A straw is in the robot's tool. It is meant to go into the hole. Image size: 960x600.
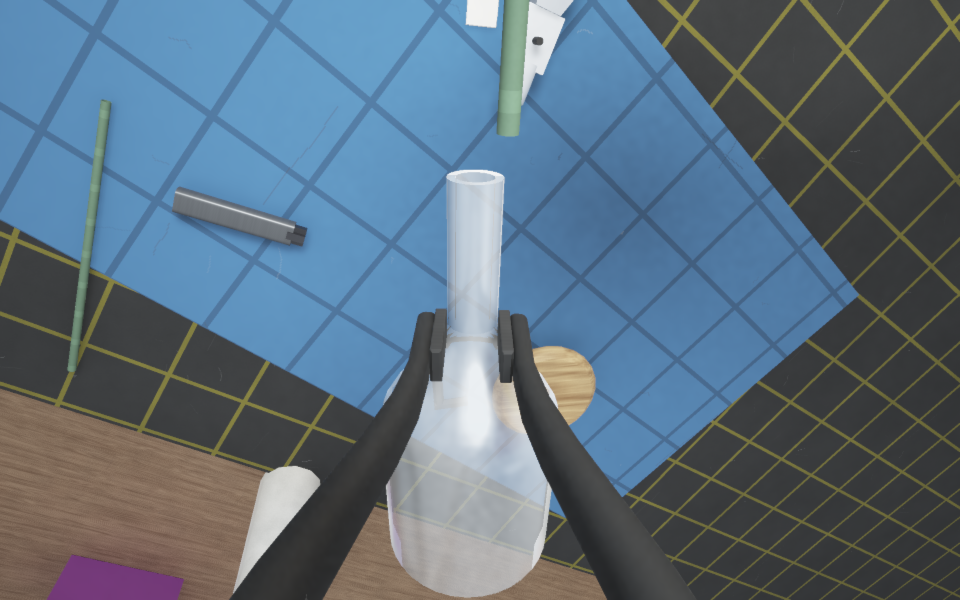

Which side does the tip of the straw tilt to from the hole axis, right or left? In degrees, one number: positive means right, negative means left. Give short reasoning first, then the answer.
Tip at [507, 133]
20 mm back along its center line: [515, 12]
If it were straight, that would be at [513, 12]
The difference has a component of 2.2 px right
At about 5.87 px/mm, that's 2.2 / 5.87 = 0.4 mm
Its tail end leans asin(0.4 / 20) = 1° that way, so its tip points left
Answer: -1

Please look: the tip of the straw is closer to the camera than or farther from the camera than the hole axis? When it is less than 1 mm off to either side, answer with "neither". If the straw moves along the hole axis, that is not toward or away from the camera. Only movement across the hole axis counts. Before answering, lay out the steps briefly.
Tip at [507, 133], hole at [475, 177]
Gap along the axis ≈ 6.8 mm
Pushed straight in, it lands at [505, 170]
Its miss has a component of 7.8 px farther from the camera
Scale that way ≈ 1.33 px/mm
Offset = 7.8 / 1.33 = 5.9 mm
Answer: farther

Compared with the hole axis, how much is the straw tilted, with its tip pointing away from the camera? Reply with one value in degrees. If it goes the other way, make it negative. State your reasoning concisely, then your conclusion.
If it were straight, the straw would be seen about 80° from end-on
It's seen about 78° from end-on
Its tail end leans 80 - 78 = 2° closer to the camera, so its tip points farther from the camera
Answer: 2
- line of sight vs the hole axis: 75°
